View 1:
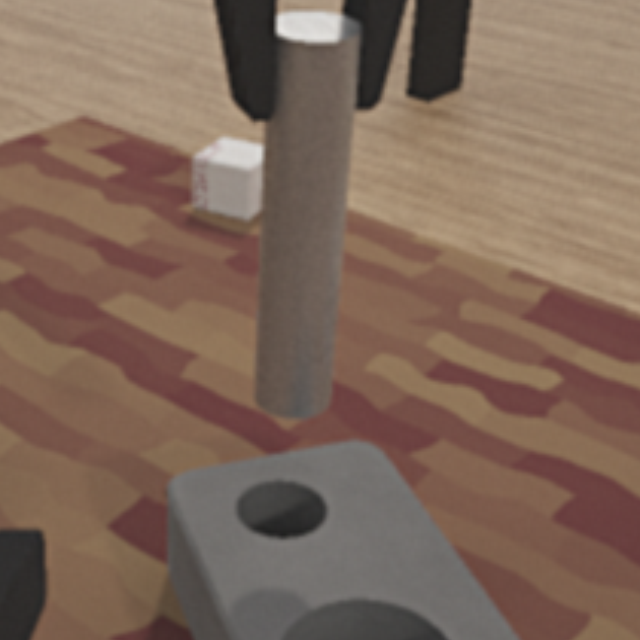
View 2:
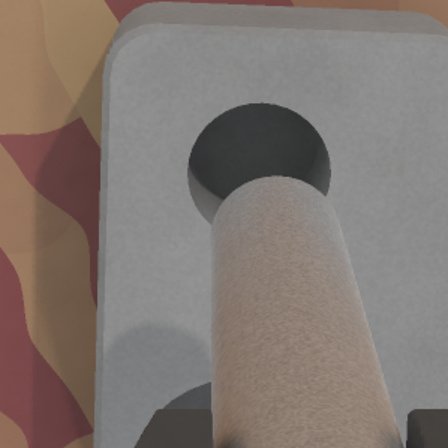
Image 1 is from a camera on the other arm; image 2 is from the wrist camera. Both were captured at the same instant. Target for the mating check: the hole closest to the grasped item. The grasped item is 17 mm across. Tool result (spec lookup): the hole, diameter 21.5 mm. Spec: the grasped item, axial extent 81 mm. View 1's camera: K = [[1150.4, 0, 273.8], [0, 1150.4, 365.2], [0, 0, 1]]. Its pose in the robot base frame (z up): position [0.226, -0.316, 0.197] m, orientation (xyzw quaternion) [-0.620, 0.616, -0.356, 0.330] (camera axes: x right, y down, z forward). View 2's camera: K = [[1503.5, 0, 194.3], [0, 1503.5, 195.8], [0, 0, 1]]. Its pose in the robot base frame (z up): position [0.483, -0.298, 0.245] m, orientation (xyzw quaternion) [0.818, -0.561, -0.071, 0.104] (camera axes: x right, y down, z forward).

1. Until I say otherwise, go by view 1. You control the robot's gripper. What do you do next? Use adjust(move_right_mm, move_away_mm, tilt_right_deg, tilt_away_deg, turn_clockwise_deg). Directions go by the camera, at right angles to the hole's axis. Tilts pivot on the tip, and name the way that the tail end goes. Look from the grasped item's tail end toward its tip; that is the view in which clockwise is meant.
adjust(-1.2, 0.6, 0, 2, 0)

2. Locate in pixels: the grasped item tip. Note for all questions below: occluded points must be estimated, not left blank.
(292, 396)

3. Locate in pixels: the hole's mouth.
(281, 508)

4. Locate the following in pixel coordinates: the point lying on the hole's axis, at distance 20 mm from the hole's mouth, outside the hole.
(285, 438)

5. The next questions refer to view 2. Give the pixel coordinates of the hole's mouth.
(259, 173)

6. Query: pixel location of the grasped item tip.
(275, 239)

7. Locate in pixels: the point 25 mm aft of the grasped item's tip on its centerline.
(285, 307)

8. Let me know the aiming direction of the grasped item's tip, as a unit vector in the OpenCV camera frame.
[0.01, -0.28, 0.96]

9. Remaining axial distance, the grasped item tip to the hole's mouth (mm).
32 mm

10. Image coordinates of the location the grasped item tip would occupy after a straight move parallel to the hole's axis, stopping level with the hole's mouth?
(264, 179)

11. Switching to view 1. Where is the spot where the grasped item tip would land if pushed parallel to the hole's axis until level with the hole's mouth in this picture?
(286, 510)
